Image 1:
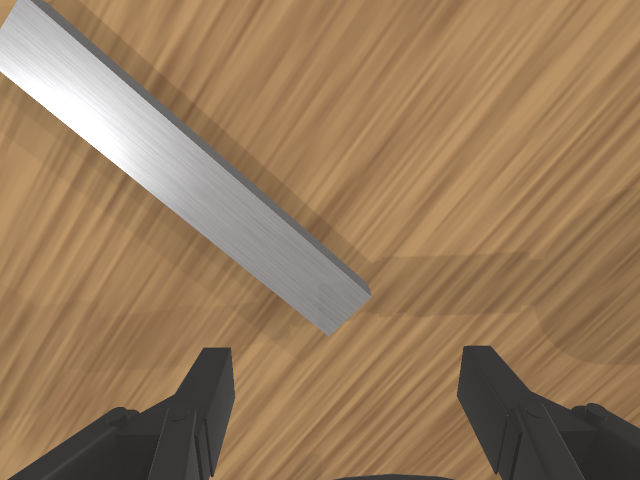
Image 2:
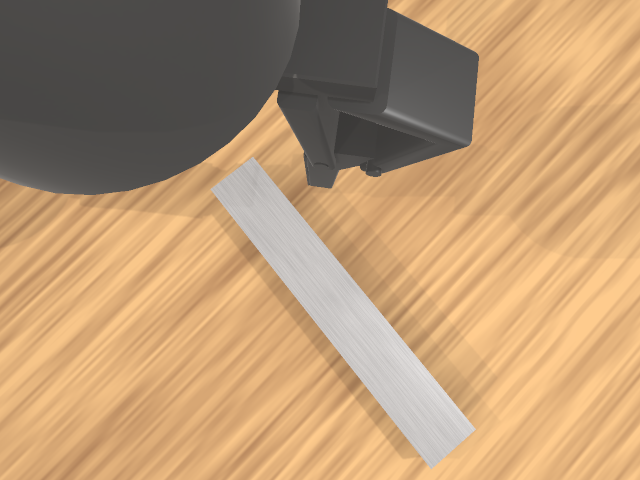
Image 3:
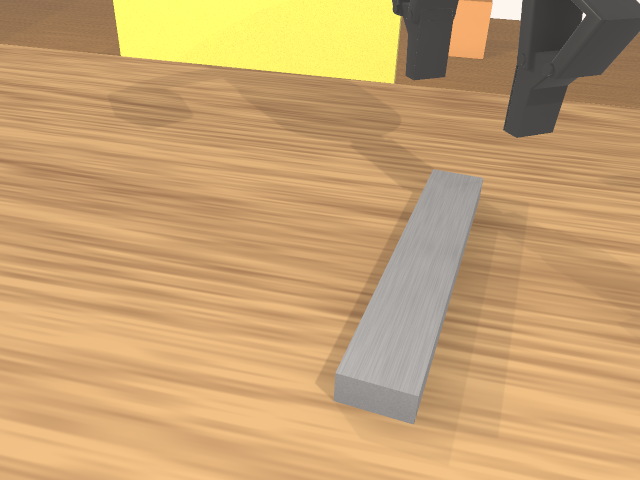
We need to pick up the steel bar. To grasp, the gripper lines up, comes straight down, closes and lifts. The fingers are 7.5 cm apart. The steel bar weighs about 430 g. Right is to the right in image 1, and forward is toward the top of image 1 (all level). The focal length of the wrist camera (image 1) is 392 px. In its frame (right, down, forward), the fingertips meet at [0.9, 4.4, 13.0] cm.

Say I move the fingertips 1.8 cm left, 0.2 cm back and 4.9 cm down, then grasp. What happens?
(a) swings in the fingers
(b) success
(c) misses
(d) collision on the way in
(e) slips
a

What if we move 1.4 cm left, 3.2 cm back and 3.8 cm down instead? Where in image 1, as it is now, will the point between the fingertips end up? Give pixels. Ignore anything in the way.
[308, 378]
